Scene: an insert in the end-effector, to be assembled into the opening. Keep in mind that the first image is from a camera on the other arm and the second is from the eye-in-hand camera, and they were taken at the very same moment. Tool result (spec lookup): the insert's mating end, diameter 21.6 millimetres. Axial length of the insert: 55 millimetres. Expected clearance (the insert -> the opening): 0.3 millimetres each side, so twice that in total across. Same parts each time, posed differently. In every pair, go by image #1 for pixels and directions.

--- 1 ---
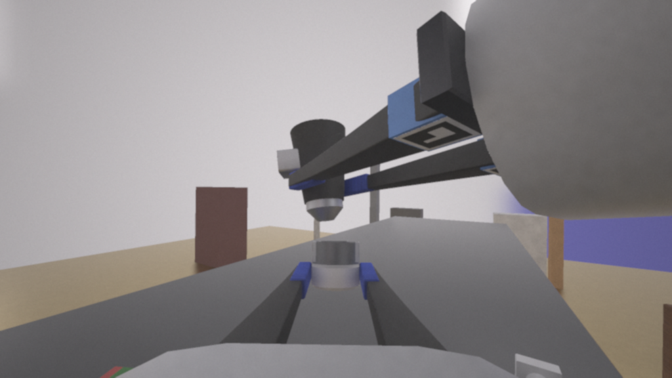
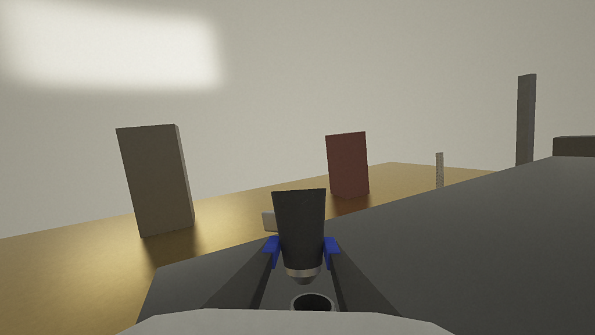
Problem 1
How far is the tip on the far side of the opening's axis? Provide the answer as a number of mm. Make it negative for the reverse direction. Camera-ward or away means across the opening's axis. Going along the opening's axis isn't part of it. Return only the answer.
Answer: 0.0

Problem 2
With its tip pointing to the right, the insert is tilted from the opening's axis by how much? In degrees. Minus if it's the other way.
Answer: +6

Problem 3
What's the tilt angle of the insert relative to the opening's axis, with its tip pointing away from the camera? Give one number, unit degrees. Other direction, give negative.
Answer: -2

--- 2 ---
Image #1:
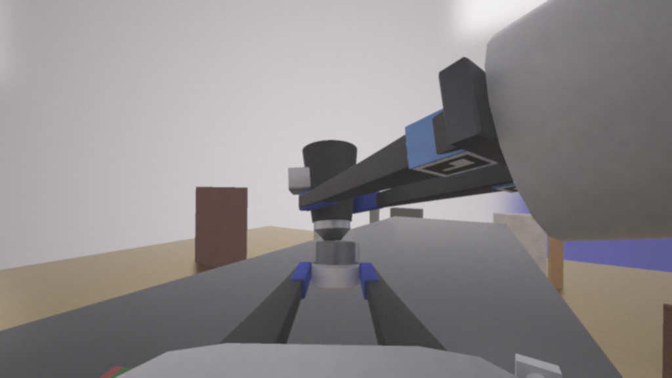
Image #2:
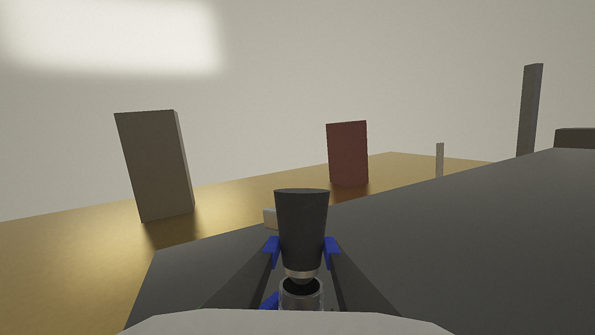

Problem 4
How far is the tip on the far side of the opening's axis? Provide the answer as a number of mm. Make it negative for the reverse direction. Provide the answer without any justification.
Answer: +2.7

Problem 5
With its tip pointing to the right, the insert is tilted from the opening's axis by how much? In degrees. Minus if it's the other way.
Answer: +3

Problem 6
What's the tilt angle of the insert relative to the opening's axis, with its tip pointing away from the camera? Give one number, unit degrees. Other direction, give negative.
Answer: -2
